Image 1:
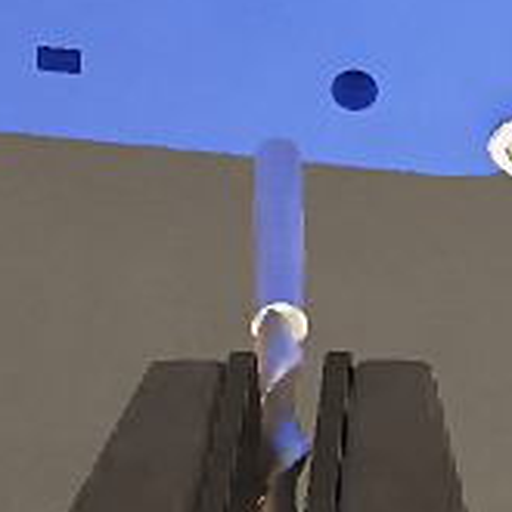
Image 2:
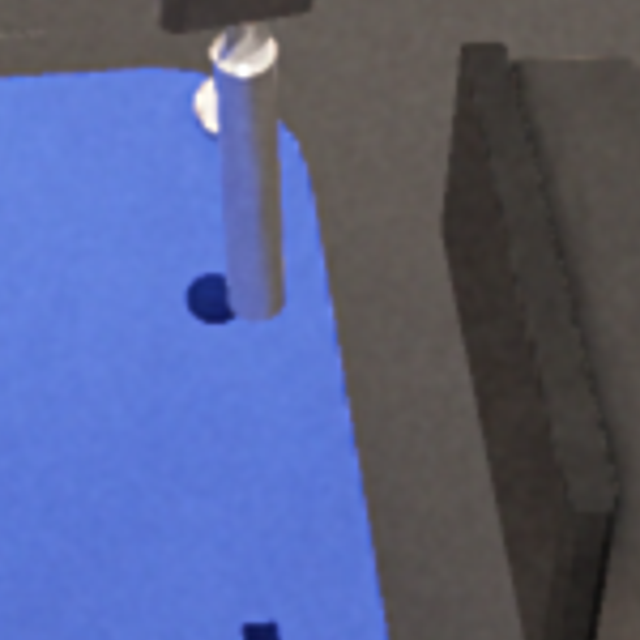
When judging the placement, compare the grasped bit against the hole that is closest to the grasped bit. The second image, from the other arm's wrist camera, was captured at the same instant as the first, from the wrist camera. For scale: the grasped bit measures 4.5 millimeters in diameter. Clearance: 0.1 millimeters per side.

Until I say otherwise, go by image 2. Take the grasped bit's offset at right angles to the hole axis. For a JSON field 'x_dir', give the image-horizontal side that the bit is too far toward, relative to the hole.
right
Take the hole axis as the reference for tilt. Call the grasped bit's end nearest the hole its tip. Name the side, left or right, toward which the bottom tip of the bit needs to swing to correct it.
left
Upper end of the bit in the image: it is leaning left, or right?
left
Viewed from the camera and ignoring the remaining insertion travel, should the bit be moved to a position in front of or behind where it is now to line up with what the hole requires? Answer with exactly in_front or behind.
behind
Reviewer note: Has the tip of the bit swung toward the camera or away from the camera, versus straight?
The tip has swung 5° toward the camera.
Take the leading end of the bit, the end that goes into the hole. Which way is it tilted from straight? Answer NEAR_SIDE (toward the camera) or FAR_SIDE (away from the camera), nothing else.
NEAR_SIDE
